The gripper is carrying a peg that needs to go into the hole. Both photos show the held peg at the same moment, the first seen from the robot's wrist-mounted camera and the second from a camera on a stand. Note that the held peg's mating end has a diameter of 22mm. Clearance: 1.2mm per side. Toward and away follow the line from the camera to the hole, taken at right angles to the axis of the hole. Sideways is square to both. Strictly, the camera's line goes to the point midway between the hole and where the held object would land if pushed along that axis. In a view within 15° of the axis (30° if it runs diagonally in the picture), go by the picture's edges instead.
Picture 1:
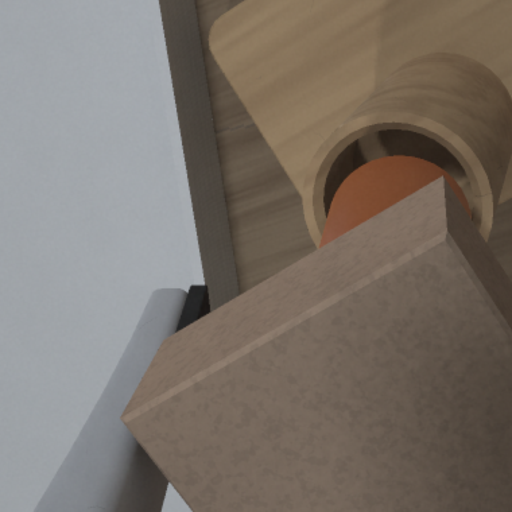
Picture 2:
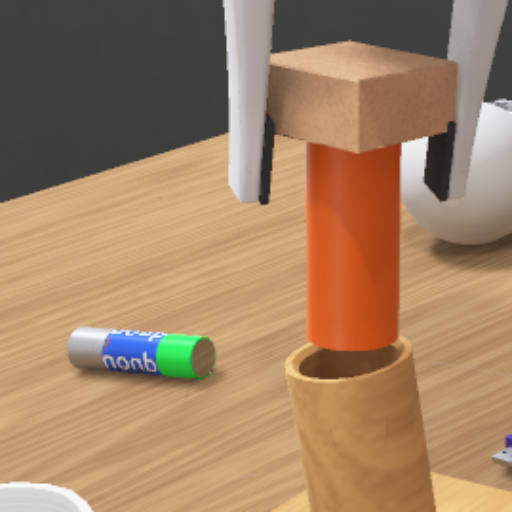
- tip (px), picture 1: [399, 224]
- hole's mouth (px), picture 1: [396, 206]
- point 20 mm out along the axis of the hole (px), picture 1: [370, 250]
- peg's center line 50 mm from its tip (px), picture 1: [389, 381]
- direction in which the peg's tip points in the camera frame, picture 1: [0.05, -0.30, 0.95]
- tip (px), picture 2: [352, 335]
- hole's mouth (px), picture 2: [348, 355]
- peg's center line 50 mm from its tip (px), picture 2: [353, 134]
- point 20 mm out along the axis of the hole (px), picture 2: [336, 279]
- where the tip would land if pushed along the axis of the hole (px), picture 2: [356, 355]
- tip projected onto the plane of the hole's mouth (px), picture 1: [405, 213]
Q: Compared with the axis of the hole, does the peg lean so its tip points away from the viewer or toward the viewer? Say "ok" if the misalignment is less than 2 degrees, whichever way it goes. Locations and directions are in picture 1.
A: away
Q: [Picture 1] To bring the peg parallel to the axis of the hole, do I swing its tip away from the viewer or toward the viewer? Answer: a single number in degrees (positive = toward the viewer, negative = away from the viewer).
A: 4
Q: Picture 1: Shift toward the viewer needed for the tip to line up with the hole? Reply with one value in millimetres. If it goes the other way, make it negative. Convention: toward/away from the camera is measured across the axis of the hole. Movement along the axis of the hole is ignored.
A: 0.3
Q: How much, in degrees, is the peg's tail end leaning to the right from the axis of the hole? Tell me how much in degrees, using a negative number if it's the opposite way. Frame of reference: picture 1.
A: 8
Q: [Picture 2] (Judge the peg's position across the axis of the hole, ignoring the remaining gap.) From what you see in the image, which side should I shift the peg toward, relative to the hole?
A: The left
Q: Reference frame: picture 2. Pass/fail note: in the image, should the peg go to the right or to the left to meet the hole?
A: To the left
